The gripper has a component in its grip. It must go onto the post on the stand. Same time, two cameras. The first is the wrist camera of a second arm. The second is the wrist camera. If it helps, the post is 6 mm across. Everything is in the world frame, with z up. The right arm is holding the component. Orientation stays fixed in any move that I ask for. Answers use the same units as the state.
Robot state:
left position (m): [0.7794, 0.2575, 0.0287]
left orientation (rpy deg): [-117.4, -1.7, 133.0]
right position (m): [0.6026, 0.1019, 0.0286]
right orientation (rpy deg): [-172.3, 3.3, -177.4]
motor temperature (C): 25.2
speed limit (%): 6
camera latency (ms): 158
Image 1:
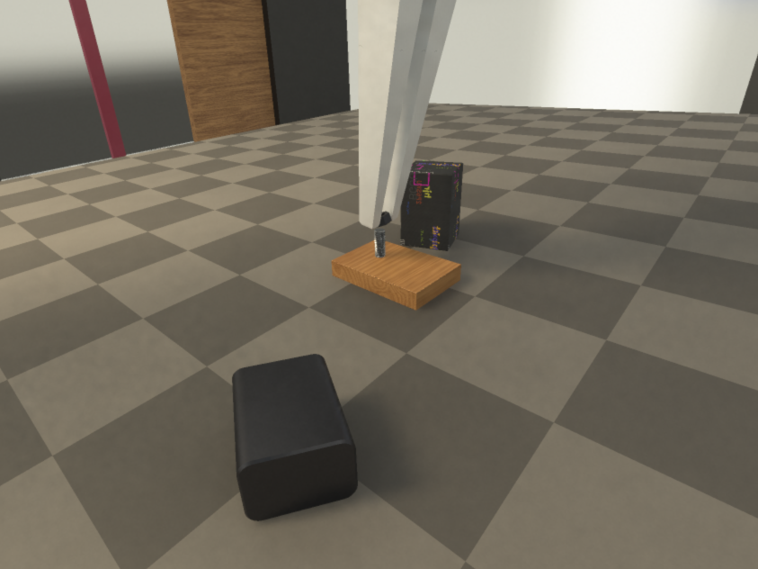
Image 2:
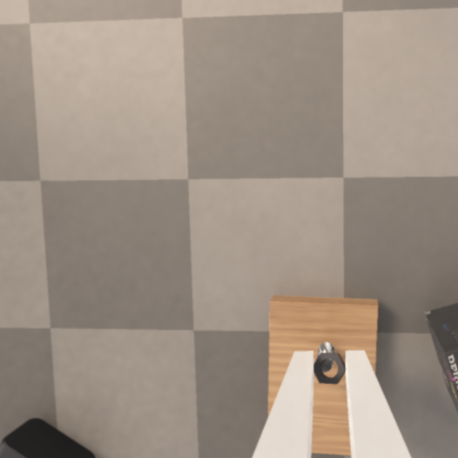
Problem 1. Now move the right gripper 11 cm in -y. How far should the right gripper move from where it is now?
[0.0000, -0.1100, 0.0000]
